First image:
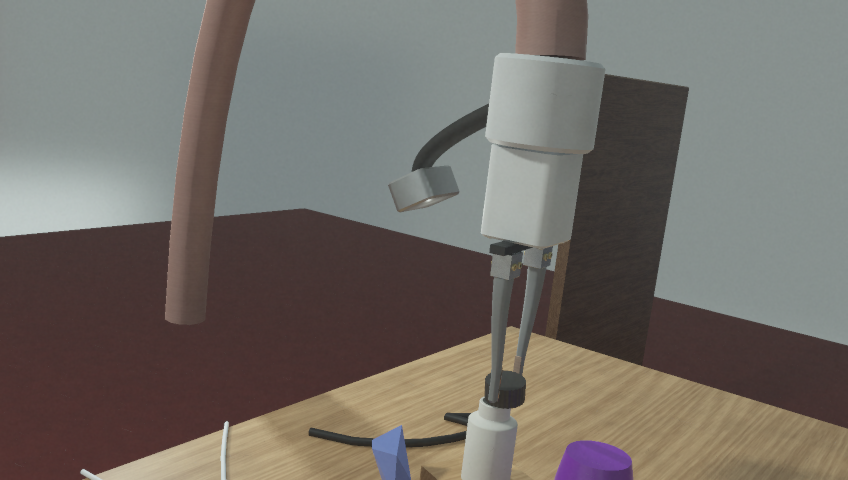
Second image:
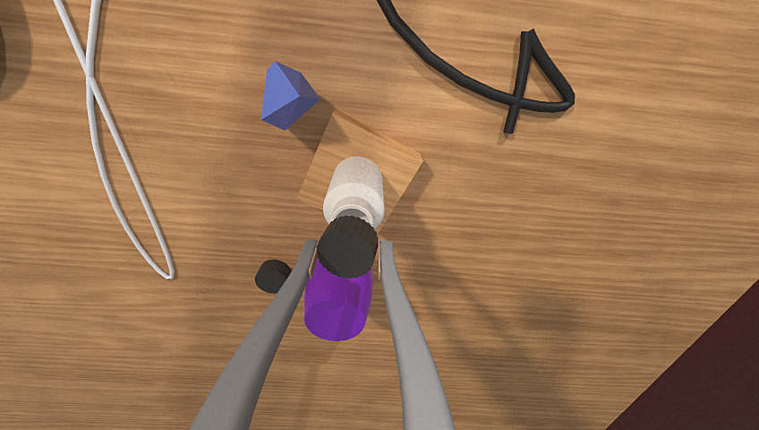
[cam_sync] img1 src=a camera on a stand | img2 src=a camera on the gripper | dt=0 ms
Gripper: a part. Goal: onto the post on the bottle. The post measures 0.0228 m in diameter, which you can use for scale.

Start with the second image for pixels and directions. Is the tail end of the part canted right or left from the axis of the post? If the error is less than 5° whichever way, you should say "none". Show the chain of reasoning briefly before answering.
Leading end at (351, 239)
10 mm back along its center line: (347, 250)
If it were straight, that would be at (350, 250)
The difference has a component of 3.4 px left
At about 2.02 px/mm, that's 3.4 / 2.02 = 1.7 mm
Its tail end leans asin(1.7 / 10) = 10° that way, so its leading end points right
Final answer: left
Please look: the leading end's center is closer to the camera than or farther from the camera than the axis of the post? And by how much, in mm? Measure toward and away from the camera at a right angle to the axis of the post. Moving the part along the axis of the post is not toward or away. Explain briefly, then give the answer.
The second image: leading end at (351, 239), post at (352, 223)
The first image: leading end at (504, 398), post at (495, 401)
Let g be the gap along the axis, d the offset away from the second image's camera, and s the offset to the right in the second image
s ≈ 0.7 mm
In the second image it looks 8.0 mm out along the axis: 0.52 g + 0.85 d = 8.0
In the first image it looks 3.5 mm out along the axis: 0.93 g - 0.19 d + 0.32 s = 3.5
Solving: g = 4.8 mm, d = 6.5 mm
Final answer: farther, 6.5 mm
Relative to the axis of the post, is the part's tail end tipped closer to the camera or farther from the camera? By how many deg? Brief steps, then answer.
If it were straight, the part would be seen about 35° from end-on
It's seen about 37° from end-on
Its tail end leans 37 - 35 = 2° farther from the camera, so its leading end points closer to the camera
Final answer: farther, 2°
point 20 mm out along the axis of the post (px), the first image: (499, 375)
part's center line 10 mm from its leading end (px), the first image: (505, 385)
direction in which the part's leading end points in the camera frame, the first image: [-0.02, 0.94, 0.34]
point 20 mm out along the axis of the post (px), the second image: (349, 246)
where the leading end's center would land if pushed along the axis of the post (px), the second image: (352, 234)
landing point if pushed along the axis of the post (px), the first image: (503, 404)
